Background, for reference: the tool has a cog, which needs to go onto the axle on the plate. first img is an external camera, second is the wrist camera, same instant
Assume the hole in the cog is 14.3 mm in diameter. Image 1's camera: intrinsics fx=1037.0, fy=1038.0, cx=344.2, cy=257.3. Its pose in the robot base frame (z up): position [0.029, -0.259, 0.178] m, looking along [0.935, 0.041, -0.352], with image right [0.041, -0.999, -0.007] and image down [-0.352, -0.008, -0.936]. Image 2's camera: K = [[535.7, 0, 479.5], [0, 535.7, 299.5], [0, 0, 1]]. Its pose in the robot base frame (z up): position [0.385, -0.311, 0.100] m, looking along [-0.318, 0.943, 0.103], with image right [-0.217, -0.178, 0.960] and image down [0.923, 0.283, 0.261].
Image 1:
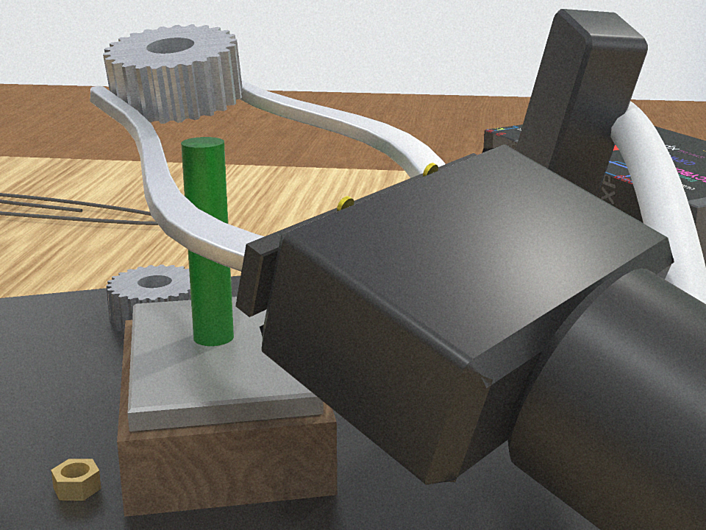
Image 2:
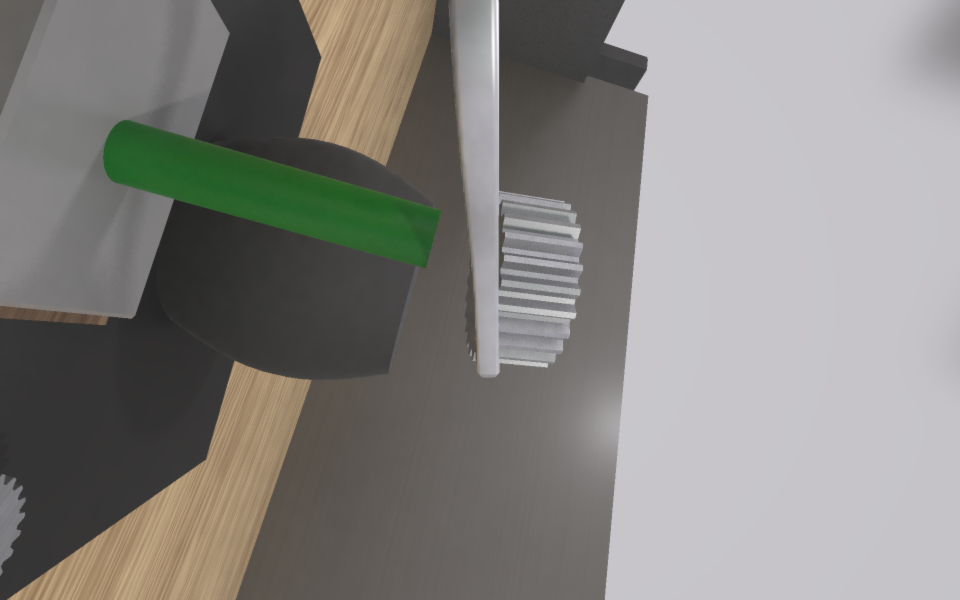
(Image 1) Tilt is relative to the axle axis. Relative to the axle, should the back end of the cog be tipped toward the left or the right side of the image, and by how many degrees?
Toward the right side, 4 degrees
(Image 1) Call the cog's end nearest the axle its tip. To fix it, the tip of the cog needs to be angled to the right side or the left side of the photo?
It needs to be angled to the left side.
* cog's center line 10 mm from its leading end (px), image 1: (173, 66)
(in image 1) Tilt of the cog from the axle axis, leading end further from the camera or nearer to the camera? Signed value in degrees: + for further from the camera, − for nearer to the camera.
9
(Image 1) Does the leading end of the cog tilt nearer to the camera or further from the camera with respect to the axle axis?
further
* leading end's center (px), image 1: (178, 98)
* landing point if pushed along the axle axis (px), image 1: (180, 140)
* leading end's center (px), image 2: (482, 276)
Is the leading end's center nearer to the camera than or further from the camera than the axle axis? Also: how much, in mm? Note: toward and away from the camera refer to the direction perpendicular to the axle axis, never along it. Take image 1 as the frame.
3.8 mm further
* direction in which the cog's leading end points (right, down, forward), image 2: [-0.97, -0.11, -0.20]
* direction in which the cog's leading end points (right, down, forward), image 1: [0.06, 0.86, 0.50]
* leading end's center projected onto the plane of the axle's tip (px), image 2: (427, 261)
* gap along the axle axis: 13.1 mm
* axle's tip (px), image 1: (202, 142)
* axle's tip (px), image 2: (433, 239)
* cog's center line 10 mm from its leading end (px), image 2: (523, 281)
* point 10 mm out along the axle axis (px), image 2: (477, 251)
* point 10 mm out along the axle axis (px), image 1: (200, 110)
